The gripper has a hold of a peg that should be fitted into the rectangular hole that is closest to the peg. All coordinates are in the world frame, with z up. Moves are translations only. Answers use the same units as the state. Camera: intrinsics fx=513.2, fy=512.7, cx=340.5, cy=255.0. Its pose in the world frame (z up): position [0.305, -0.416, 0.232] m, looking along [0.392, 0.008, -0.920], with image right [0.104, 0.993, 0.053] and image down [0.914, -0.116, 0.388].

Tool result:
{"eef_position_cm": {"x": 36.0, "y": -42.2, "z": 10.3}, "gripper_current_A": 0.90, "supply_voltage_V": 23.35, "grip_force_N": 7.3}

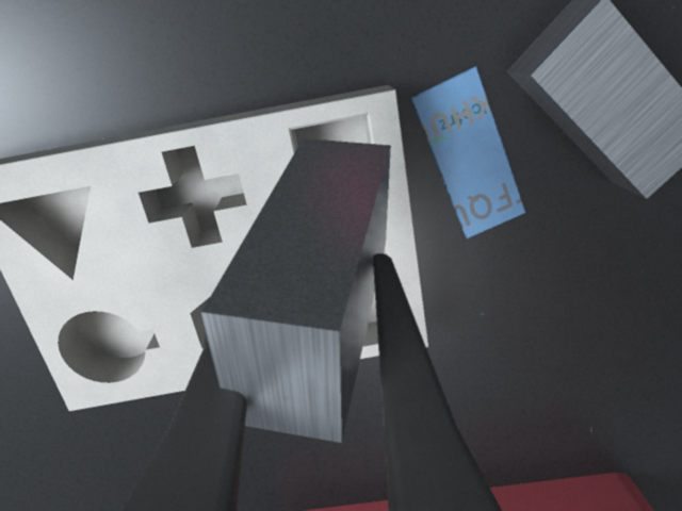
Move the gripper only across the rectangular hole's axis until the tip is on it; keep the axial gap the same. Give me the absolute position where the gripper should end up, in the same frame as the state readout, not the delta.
{"x": 36.4, "y": -42.3, "z": 10.3}

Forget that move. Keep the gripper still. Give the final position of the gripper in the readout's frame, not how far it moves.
{"x": 36.0, "y": -42.2, "z": 10.3}
